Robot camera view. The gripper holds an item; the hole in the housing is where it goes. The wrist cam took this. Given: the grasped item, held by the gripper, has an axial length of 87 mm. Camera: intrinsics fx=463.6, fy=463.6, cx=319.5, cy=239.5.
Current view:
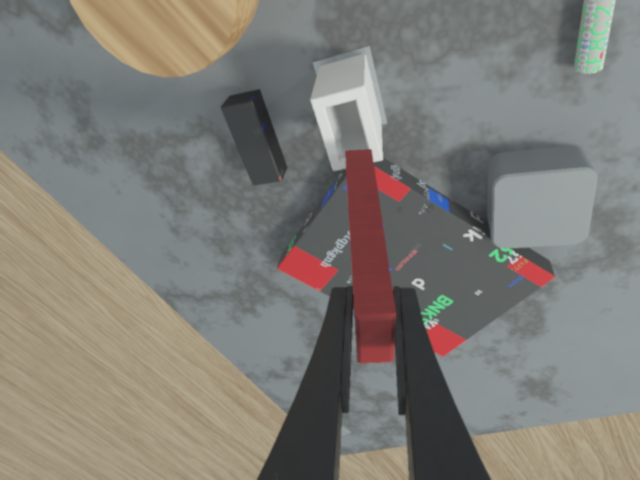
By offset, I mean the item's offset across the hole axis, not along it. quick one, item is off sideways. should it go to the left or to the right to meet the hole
to the left
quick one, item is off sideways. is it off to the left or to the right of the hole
to the right
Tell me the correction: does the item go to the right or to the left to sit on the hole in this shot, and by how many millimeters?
To the left, 5.6 millimeters
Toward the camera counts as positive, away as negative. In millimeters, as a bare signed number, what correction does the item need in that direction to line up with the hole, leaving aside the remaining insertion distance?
16.1
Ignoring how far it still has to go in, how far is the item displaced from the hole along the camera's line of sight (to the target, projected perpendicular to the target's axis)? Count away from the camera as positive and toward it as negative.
+16.1 mm
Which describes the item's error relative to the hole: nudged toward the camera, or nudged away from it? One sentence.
It's nudged away from the camera.
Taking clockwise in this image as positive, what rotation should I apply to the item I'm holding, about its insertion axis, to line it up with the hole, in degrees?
-12.8°
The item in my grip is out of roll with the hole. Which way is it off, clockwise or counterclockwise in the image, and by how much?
Clockwise, by 12.8°.
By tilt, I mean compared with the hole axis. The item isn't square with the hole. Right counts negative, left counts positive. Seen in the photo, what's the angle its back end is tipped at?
-4.5°
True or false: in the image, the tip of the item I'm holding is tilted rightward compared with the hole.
False
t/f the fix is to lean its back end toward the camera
true
